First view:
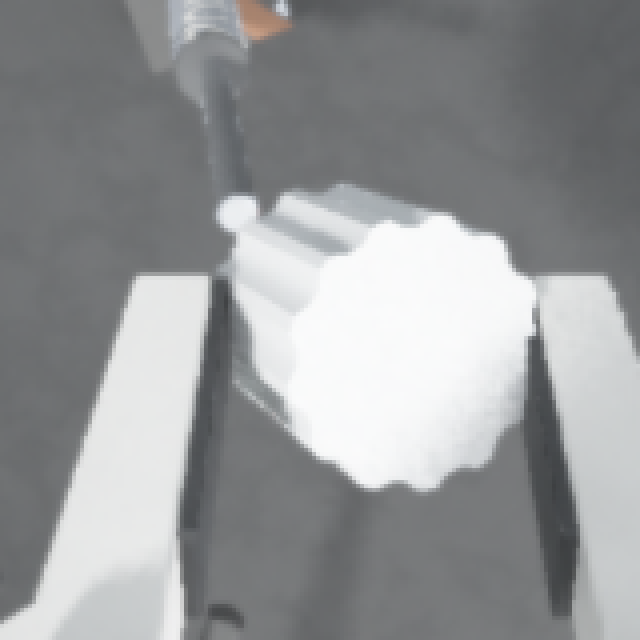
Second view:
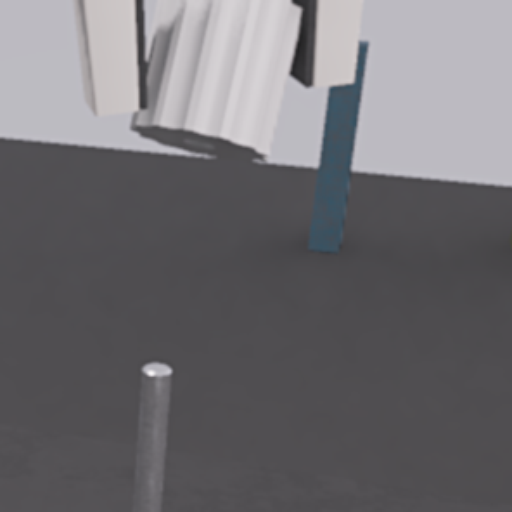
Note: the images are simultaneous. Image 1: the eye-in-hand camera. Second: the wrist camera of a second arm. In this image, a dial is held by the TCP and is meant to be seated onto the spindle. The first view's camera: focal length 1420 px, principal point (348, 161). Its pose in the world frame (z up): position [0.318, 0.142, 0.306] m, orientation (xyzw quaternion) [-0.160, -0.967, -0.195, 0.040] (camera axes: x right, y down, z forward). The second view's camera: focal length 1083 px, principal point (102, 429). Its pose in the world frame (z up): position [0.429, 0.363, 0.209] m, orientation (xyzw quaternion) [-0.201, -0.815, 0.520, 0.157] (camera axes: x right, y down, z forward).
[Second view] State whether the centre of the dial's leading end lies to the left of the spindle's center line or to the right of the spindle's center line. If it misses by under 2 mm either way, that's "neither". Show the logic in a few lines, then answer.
Leading end at (199, 144), spindle at (157, 368)
Gap along the axis ≈ 37.7 mm
Pushed straight on, it lands at (182, 354)
Its miss has a component of 23.7 px right
Scale that way ≈ 5.57 px/mm
Offset = 23.7 / 5.57 = 4.3 mm
Answer: right

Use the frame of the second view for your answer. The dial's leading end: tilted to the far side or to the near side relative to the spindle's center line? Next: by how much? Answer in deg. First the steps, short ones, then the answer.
If it were straight, the dial would be seen about 81° from end-on
It's seen about 99° from end-on
Its back end leans 99 - 81 = 18° to the far side, so its leading end points to the near side
Answer: near side, 18°

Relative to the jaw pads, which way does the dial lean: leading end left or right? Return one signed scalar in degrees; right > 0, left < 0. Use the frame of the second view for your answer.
-21

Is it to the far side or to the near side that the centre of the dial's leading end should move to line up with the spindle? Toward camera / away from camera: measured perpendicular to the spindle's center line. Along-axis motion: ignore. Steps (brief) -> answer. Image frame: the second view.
The second view: leading end at (199, 144), spindle at (157, 368)
The first view: leading end at (324, 302), spindle at (238, 215)
Let g be the gap along the axis, d the offset away from the second view's camera, and s the offset to the right in the second view
s ≈ 4.3 mm
In the second view it looks 38.0 mm out along the axis: 0.93 g + 0.36 d = 38.0
In the first view it looks 10.2 mm out along the axis: 0.4 g - 0.83 d + 0.38 s = 10.2
Solving: g = 37.8 mm, d = 7.9 mm
Answer: near side

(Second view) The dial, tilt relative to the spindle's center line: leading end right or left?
left

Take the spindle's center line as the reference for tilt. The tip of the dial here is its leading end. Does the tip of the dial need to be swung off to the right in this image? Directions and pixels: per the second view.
Yes.
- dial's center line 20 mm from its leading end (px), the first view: (403, 345)
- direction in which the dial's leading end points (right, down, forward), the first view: [-0.36, -0.10, 0.93]
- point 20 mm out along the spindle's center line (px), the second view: (165, 257)
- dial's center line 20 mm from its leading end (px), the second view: (226, 23)
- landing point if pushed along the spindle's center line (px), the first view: (287, 166)

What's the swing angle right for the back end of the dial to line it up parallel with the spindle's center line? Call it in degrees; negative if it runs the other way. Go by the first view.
-16

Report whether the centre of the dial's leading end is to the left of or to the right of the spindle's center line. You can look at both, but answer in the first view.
right

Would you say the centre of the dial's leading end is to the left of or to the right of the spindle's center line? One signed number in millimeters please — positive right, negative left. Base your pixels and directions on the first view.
7.4
